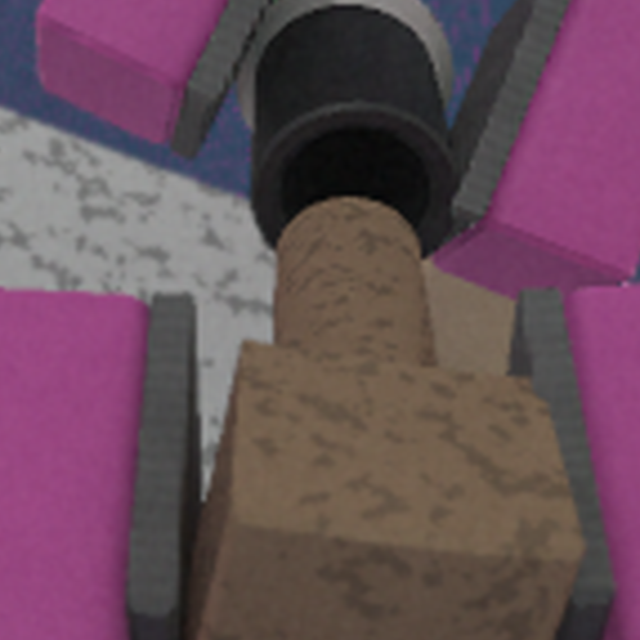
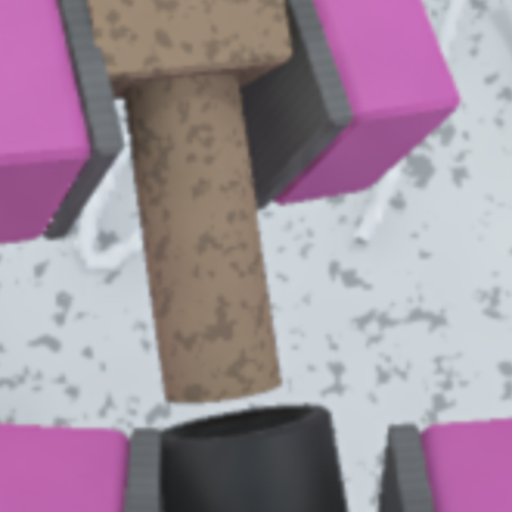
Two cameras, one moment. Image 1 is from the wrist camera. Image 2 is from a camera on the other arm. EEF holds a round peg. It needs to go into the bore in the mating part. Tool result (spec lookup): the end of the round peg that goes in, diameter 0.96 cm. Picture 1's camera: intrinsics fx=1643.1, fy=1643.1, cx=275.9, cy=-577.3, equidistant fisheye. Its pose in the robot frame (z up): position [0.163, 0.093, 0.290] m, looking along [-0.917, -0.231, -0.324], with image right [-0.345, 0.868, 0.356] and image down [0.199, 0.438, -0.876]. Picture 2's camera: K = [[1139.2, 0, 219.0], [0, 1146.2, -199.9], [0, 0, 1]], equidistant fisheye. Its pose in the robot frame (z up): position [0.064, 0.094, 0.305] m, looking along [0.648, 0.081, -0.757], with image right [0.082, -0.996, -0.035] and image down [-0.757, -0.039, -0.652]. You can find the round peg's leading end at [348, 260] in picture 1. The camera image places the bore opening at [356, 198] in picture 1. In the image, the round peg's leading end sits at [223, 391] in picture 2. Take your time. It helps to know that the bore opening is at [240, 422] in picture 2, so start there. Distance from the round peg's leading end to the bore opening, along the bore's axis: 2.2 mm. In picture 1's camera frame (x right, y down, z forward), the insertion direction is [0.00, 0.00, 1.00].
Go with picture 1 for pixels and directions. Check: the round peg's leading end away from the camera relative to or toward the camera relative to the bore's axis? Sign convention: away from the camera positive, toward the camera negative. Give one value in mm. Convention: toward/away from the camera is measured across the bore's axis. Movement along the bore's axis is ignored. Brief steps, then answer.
Picture 1: tip at [348, 260], bore at [356, 198]
Picture 2: tip at [223, 391], bore at [240, 422]
Let g be the gap along the axis, d the offset away from picture 1's camera, and s the offset to the right in picture 1
s ≈ -0.9 mm
In picture 1 it looks 4.2 mm out along the axis: 0.46 g + 0.89 d + 0.01 s = 4.2
In picture 2 it looks 2.7 mm out along the axis: 0.99 g + 0.14 d - 0.07 s = 2.7
Solving: g = 2.2 mm, d = 3.6 mm
Answer: 3.6
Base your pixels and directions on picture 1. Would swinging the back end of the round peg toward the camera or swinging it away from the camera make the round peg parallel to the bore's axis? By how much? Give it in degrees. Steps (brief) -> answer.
If it were straight, the round peg would be seen about 29° from end-on
It's seen about 27° from end-on
Its back end leans 29 - 27 = 2° toward the camera, so its tip points away from the camera
Answer: Away, 2°
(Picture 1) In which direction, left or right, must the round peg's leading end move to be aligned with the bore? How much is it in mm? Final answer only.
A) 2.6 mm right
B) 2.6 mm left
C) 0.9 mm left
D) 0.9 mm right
D
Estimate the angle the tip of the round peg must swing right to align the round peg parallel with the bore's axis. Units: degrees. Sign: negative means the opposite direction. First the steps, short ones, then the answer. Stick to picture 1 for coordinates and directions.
Tip at [348, 260]
30 mm back along its center line: [363, 520]
If it were straight, that would be at [370, 536]
The difference has a component of 5.0 px left
At about 20.31 px/mm, that's 5.0 / 20.31 = 0.2 mm
Its back end leans asin(0.2 / 30) = 0° that way
Answer: 0
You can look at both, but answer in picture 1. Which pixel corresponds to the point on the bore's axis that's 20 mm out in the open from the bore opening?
[371, 354]
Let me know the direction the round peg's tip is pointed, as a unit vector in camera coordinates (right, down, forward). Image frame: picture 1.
[0.01, 0.04, 1.00]
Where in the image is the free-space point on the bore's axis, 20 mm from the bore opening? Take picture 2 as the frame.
[198, 176]
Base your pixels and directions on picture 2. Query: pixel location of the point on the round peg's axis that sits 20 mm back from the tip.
[189, 153]
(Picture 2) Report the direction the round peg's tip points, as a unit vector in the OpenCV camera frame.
[0.14, 0.93, -0.34]
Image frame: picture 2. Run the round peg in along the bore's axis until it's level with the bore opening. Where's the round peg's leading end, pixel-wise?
[228, 417]
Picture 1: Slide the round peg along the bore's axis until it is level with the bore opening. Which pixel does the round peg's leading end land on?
[346, 245]
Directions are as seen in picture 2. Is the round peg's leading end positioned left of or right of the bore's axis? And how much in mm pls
Left, 0.9 mm
